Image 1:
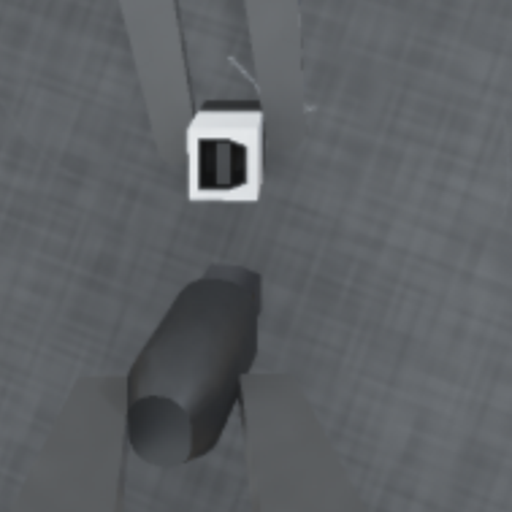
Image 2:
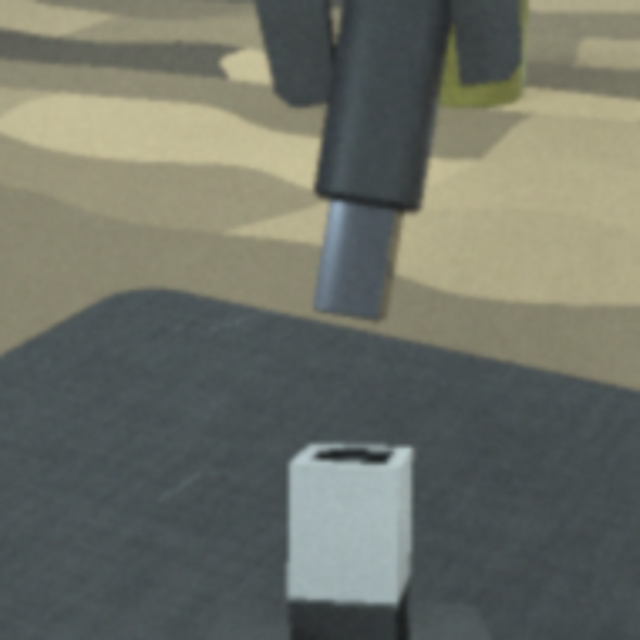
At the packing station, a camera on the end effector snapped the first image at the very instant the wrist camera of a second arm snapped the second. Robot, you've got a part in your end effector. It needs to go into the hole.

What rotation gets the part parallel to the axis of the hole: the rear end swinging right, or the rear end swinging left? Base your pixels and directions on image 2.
left
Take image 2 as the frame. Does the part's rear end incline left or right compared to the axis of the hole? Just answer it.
right
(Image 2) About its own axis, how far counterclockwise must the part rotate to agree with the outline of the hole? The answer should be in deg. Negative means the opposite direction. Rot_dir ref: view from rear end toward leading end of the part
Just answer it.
0
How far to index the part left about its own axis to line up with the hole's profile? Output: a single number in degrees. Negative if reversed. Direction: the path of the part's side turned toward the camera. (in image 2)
0
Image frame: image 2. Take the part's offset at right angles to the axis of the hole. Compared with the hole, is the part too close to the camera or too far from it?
Too far
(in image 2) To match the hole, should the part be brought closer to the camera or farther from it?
Closer
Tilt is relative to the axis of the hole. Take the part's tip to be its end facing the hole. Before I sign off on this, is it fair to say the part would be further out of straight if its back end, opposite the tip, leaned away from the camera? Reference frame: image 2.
Yes
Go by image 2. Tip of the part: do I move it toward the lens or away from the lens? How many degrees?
Away from the lens, 2°
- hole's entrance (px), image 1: [223, 164]
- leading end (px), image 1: [236, 289]
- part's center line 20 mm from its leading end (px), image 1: [202, 351]
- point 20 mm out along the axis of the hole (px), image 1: [209, 199]
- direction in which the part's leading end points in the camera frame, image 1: [0.27, -0.32, 0.91]
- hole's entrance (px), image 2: [352, 455]
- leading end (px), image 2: [349, 315]
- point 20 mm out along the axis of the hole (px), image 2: [355, 250]
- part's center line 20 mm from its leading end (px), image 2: [379, 131]
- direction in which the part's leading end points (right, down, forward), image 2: [-0.16, 0.98, 0.07]
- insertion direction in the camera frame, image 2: [-0.01, 0.99, 0.12]
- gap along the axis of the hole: 12 mm
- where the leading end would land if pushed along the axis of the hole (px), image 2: [347, 429]
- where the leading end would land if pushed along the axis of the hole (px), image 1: [242, 262]
